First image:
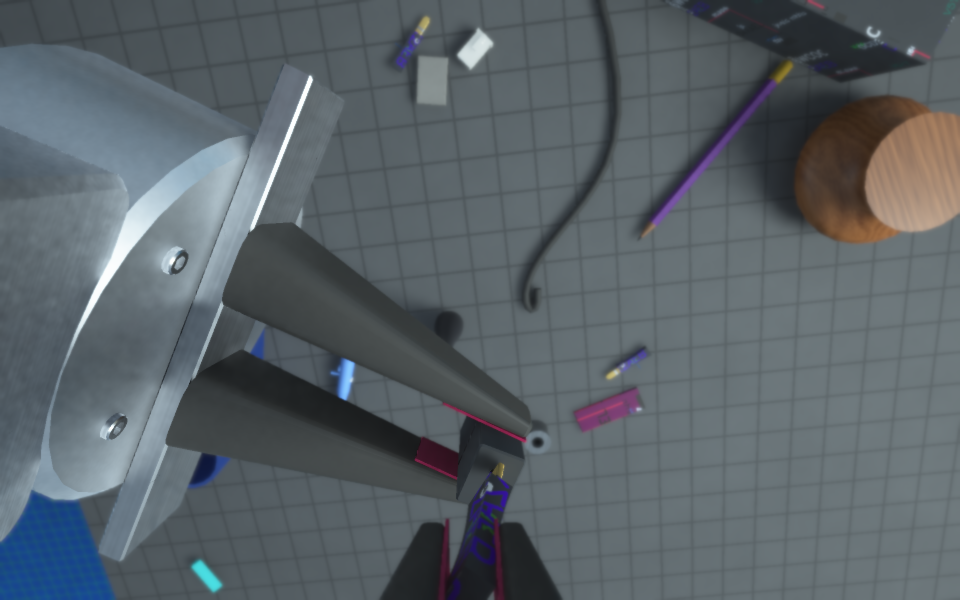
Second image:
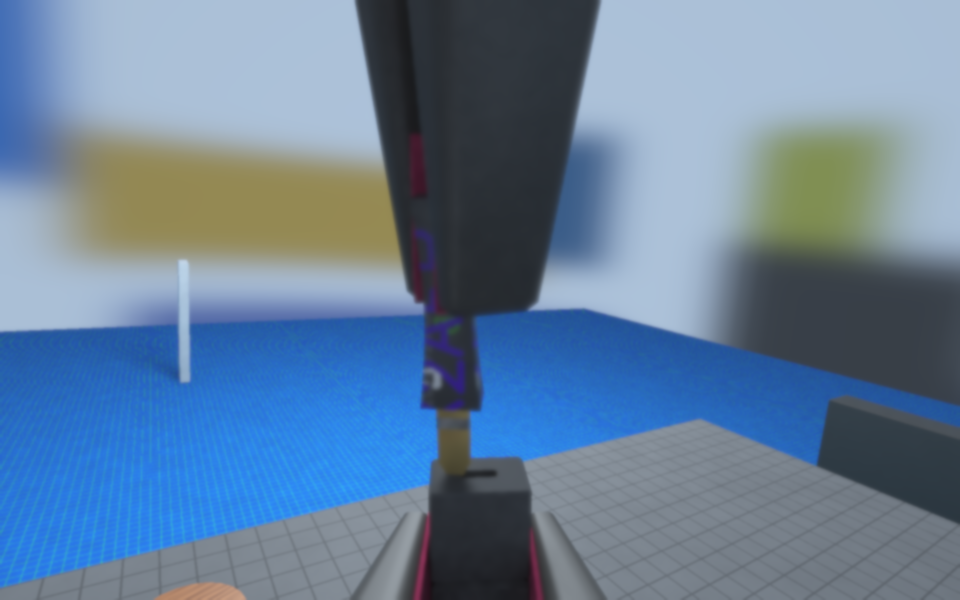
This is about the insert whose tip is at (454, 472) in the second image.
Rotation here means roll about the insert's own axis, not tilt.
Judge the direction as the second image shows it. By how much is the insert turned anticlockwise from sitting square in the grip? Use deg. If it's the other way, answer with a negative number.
-31

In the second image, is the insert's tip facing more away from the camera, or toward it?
Away

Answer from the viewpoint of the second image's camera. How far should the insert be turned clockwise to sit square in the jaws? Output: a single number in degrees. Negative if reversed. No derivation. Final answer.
-31

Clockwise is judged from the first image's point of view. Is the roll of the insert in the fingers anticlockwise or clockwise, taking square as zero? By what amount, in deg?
31° clockwise

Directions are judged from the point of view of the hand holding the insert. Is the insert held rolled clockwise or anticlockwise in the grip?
Clockwise
